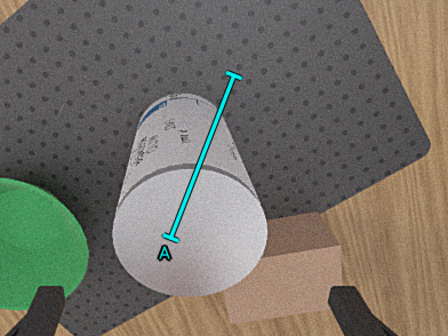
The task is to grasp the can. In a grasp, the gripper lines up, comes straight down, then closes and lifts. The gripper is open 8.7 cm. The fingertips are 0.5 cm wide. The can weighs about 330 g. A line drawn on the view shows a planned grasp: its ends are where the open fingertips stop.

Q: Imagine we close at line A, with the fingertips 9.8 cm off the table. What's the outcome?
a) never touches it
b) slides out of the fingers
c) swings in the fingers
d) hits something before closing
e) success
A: d
